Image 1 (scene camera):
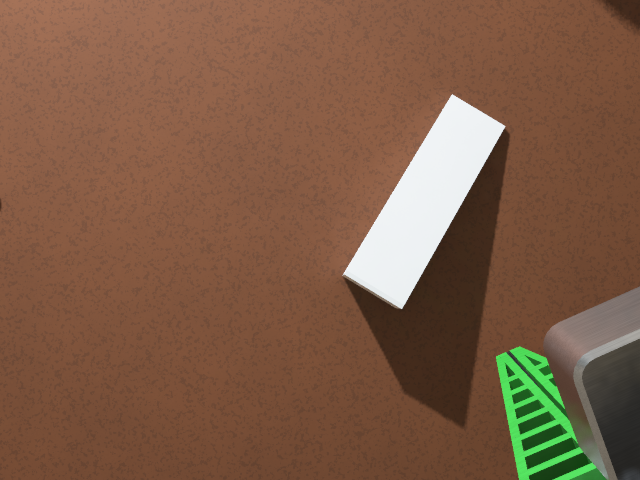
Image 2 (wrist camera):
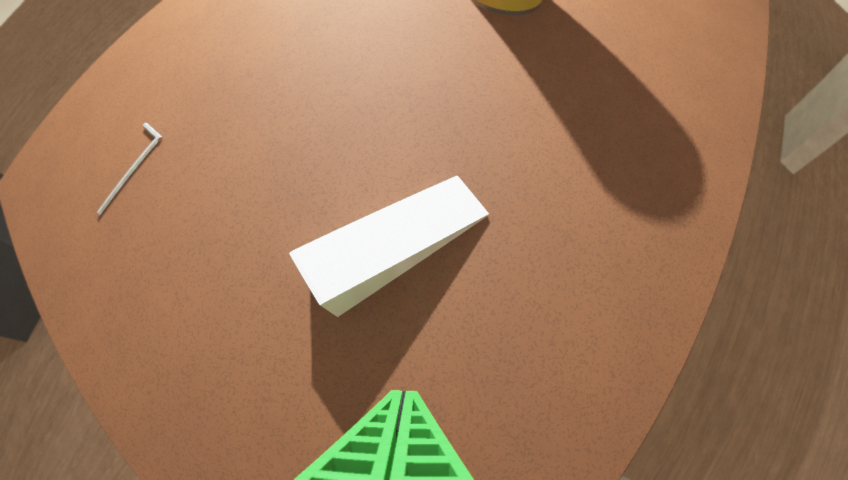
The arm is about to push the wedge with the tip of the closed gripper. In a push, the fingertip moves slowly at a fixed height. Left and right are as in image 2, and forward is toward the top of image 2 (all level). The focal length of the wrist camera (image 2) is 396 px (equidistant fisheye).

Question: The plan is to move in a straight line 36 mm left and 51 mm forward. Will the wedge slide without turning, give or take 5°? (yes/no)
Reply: no

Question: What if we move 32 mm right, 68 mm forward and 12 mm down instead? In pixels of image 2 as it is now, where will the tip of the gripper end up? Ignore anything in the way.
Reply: [469, 264]
